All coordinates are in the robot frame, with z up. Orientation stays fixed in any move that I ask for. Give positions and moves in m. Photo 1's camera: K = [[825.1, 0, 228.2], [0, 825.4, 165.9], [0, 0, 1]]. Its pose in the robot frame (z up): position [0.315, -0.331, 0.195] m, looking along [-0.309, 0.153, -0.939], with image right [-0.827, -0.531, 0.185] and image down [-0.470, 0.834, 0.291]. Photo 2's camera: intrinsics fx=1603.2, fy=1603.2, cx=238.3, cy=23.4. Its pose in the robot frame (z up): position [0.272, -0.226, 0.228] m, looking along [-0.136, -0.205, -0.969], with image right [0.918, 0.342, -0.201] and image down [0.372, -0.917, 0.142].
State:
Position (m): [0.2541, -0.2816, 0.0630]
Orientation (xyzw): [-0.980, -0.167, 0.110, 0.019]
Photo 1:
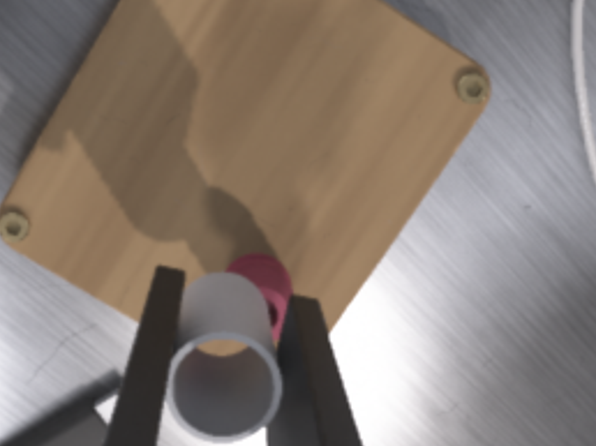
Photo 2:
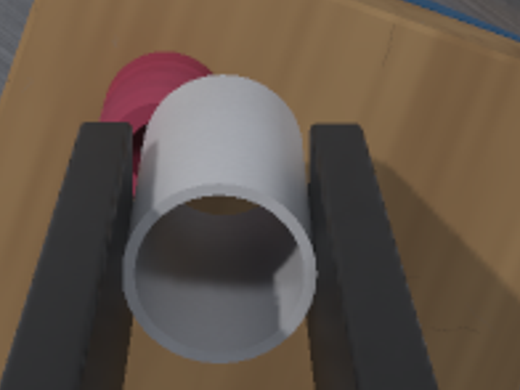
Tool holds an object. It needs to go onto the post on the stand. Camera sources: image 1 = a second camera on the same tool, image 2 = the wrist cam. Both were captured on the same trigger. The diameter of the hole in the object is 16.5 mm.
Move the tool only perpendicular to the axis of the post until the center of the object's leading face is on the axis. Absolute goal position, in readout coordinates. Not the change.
[0.2475, -0.2851, 0.0645]
